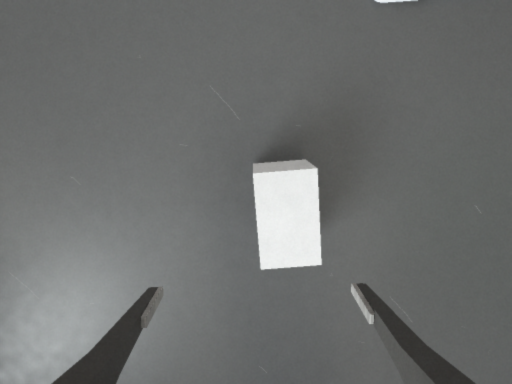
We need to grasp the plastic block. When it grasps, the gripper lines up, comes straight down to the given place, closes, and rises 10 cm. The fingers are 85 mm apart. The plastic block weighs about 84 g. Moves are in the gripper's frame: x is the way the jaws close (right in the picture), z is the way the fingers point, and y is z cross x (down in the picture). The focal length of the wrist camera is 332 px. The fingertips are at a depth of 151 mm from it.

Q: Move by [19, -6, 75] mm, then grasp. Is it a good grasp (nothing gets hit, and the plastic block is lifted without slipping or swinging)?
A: Yes.
